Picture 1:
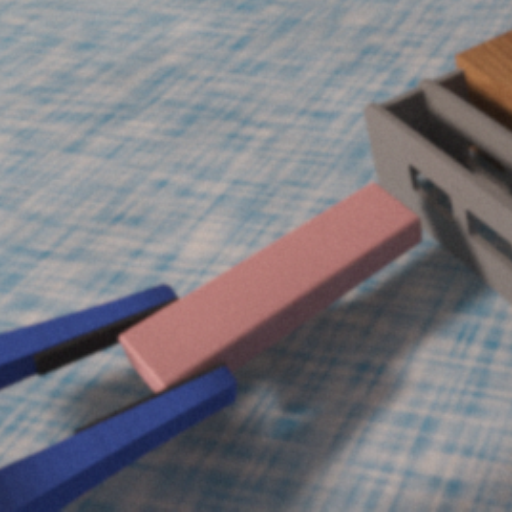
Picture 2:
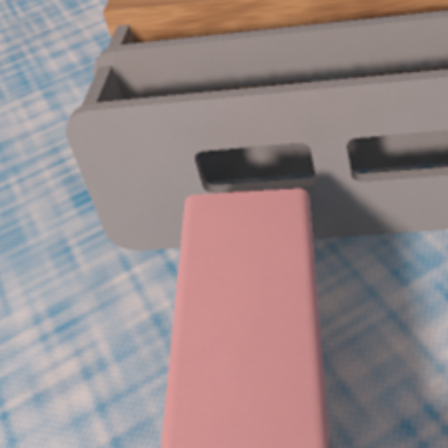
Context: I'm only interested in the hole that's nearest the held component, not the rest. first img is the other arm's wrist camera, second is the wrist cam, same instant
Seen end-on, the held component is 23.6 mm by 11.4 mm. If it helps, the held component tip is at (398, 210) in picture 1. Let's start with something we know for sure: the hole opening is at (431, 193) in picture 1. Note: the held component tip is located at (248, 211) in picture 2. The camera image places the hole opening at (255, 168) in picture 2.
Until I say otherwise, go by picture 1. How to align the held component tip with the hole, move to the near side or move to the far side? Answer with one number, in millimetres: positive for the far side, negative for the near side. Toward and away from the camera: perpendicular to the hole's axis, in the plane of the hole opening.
-0.1

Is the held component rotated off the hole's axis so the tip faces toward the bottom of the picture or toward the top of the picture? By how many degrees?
4° up

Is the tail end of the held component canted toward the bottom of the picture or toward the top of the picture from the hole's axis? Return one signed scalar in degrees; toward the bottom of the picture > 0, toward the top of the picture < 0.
+4

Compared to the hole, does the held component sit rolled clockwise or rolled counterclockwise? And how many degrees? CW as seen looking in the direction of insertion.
7° clockwise

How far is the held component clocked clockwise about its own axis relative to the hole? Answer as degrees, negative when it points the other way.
+7

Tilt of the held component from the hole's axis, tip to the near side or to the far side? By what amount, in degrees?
4° to the far side

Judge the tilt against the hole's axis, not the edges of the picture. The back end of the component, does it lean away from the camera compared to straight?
No

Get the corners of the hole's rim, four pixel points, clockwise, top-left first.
(407, 162), (451, 196), (455, 225), (412, 190)

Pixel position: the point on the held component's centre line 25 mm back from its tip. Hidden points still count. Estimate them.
(328, 255)

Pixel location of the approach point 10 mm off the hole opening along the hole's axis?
(404, 208)

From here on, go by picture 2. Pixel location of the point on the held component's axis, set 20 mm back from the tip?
(247, 294)

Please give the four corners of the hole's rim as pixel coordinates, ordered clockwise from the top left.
(192, 151), (309, 141), (317, 185), (204, 194)

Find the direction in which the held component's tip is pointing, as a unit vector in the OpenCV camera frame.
[-0.04, -0.54, 0.84]

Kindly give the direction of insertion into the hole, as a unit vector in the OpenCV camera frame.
[0.06, -0.55, 0.84]

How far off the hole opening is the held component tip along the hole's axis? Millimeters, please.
12.0 mm

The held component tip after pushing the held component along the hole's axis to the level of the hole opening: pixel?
(254, 168)

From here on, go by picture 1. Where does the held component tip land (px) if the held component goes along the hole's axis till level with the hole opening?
(430, 193)
